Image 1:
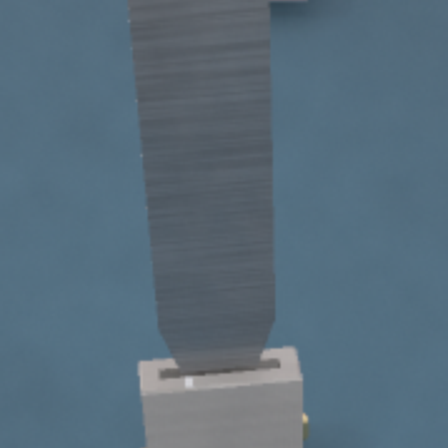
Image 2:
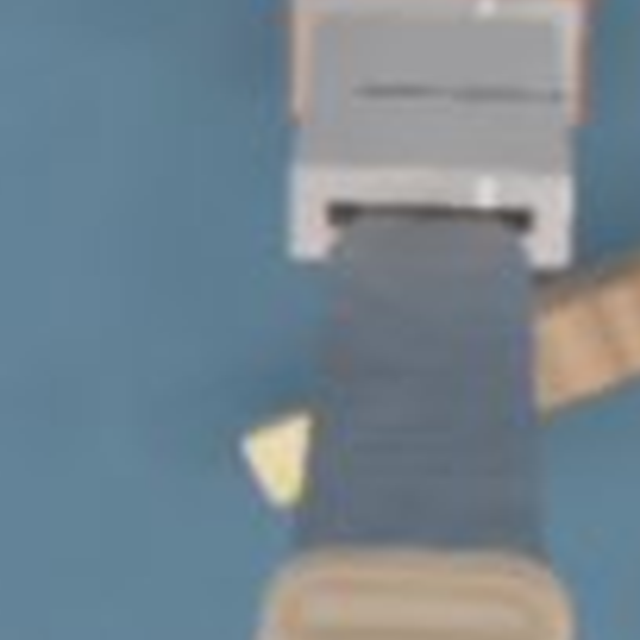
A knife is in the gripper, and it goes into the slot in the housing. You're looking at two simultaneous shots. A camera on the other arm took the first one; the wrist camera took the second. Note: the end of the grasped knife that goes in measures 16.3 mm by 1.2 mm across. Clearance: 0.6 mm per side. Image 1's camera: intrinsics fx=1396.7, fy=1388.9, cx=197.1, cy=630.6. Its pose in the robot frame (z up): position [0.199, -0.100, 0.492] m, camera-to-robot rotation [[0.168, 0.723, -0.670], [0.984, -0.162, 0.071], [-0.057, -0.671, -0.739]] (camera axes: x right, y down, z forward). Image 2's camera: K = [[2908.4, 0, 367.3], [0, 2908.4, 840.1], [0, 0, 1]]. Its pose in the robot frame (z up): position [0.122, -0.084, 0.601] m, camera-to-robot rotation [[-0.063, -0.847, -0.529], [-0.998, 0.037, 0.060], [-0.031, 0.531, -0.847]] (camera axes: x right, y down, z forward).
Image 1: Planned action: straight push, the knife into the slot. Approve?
Yes. It's lined up and straight, so guide it straight in.
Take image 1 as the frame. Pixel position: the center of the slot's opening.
(219, 368)
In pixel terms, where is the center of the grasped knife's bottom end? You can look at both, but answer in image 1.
(219, 367)
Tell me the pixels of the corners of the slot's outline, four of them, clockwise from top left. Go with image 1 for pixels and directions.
(158, 369), (278, 358), (280, 367), (159, 379)
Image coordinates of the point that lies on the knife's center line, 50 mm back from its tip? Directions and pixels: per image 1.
(199, 22)
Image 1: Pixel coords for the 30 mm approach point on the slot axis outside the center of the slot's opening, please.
(208, 179)
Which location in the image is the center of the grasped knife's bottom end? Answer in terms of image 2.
(430, 219)
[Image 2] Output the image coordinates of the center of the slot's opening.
(430, 218)
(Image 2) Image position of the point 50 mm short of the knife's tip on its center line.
(420, 476)
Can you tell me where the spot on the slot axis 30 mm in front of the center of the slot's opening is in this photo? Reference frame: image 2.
(425, 360)
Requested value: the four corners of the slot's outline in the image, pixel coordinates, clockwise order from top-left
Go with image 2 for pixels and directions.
(325, 201), (536, 208), (535, 235), (324, 228)
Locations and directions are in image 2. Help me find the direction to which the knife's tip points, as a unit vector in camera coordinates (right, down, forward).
[0.03, -0.53, 0.85]
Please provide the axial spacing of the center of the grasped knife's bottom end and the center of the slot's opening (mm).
0 mm
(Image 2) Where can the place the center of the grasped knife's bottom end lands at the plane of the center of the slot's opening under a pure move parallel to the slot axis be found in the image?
(430, 218)
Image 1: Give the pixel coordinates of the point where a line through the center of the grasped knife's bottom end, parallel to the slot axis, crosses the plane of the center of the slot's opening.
(219, 368)
